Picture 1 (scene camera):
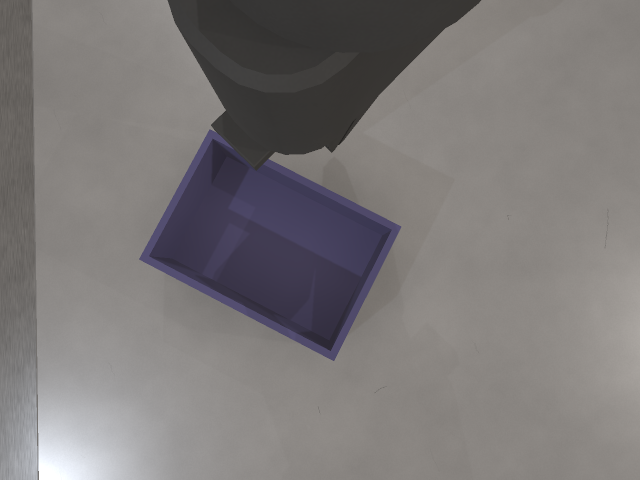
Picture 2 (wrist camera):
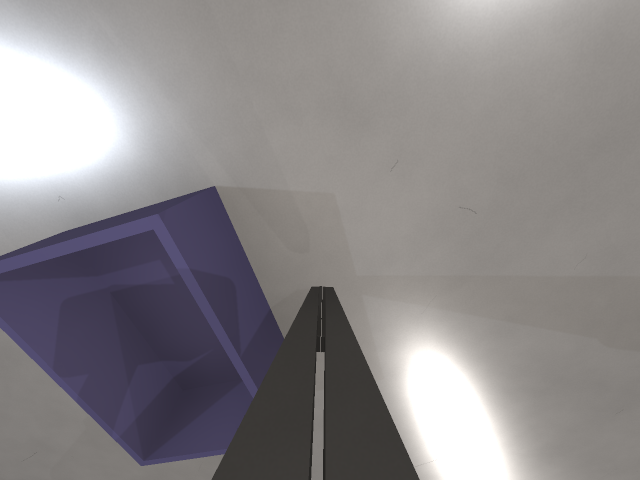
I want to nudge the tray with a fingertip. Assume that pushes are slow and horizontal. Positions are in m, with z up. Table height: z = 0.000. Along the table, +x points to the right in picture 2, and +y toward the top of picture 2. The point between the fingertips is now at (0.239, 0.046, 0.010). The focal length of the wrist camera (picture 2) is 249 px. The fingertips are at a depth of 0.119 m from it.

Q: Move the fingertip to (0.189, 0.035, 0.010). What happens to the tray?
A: It slides along with almost no turn.

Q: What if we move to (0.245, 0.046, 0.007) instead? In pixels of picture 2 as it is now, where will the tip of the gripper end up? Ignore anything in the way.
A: (336, 288)
